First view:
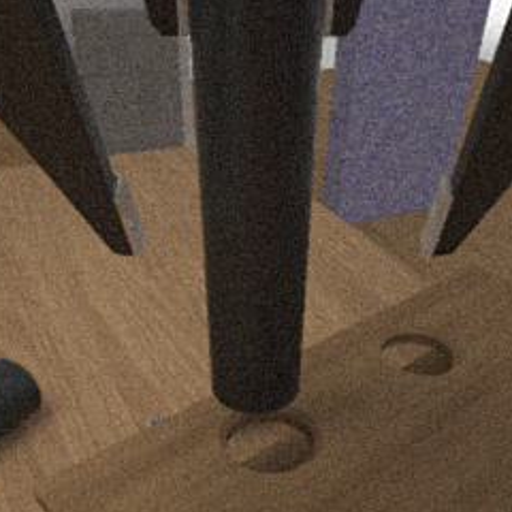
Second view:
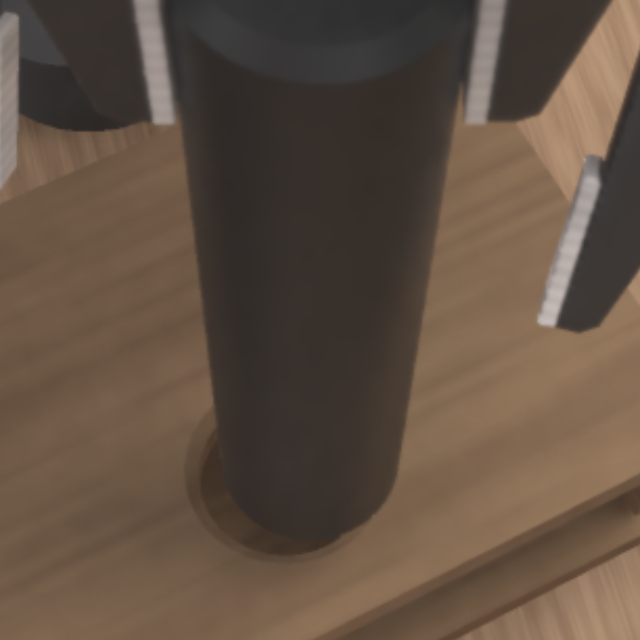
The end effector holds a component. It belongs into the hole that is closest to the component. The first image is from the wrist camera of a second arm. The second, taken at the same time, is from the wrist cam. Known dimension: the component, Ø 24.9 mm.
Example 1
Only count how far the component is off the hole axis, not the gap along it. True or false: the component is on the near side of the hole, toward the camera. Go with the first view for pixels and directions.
False

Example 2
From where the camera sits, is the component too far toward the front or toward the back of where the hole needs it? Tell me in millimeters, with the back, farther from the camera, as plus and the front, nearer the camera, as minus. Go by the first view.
+3.9 mm

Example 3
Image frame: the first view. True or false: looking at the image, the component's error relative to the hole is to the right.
False

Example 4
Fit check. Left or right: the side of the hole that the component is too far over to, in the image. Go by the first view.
Left

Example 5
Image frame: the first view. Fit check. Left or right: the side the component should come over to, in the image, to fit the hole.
Right
